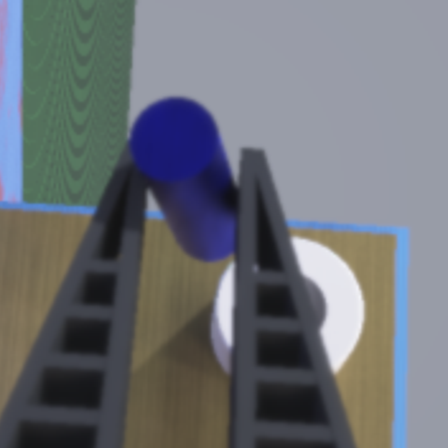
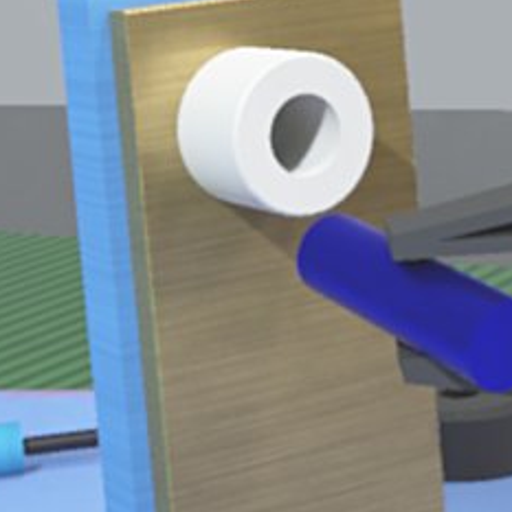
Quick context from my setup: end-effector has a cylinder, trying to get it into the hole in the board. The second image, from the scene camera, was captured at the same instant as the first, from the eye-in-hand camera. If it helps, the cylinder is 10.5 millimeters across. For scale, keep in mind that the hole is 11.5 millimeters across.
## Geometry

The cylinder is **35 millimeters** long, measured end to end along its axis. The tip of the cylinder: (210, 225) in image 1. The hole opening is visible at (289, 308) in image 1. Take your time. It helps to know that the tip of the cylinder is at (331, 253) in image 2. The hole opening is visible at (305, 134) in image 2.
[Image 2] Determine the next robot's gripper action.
Swing the cylinder's tail end 8.4° up in the image and 3.0° toward the camera, pivoting on its leading end. Move the cylinder 14.5 mm up in the image and 2.7 mm away from the camera. Then slide it straight in.

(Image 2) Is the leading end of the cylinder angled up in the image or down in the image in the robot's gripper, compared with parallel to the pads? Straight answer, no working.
up
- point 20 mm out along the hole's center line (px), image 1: (302, 274)
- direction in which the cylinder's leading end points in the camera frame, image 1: [0.16, 0.32, 0.94]
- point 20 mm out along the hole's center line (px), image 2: (390, 148)
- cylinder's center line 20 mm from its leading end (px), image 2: (426, 304)
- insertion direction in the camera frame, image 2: [-0.46, 0.01, 0.89]
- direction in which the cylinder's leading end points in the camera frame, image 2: [-0.47, -0.15, 0.87]
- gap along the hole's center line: 15.6 mm
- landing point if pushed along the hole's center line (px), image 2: (267, 237)
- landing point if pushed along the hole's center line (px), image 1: (206, 255)
